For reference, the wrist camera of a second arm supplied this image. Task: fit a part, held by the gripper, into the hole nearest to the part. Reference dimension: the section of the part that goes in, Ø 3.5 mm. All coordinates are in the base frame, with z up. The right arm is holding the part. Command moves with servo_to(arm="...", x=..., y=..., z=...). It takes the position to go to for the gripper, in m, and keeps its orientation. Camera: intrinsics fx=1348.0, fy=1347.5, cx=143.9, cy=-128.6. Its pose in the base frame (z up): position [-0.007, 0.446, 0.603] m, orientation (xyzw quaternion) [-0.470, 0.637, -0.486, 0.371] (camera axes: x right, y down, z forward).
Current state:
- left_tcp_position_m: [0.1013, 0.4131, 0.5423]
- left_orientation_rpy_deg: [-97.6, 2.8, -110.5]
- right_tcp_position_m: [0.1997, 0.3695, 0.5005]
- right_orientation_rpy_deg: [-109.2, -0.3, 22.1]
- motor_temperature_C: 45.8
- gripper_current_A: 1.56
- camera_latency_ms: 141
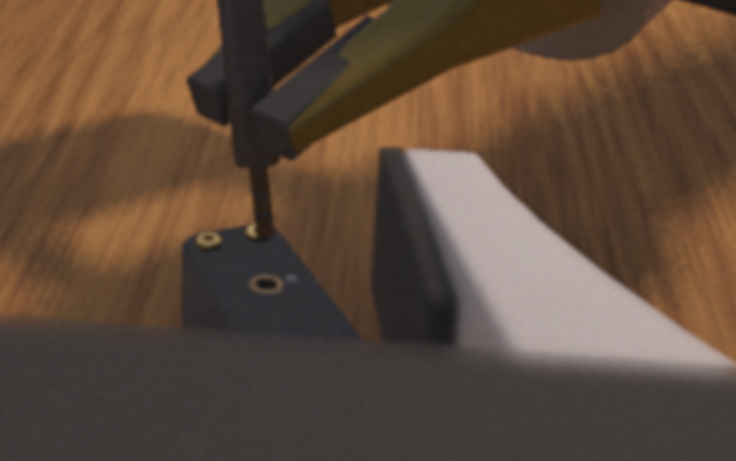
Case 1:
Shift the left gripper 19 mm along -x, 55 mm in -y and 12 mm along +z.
servo_to(arm="left", x=0.0823, y=0.3581, z=0.5543)
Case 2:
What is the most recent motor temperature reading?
45.8 C
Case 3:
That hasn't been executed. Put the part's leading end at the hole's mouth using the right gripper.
servo_to(arm="right", x=0.1989, y=0.3696, z=0.4914)
